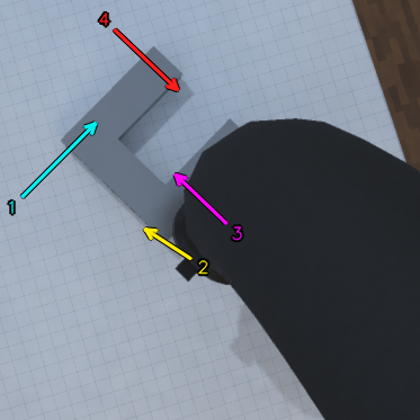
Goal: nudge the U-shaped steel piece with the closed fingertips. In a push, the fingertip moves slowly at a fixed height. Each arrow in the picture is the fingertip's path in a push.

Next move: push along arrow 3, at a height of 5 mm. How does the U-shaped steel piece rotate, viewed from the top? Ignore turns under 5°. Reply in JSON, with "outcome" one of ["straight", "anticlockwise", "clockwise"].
{"outcome": "straight"}
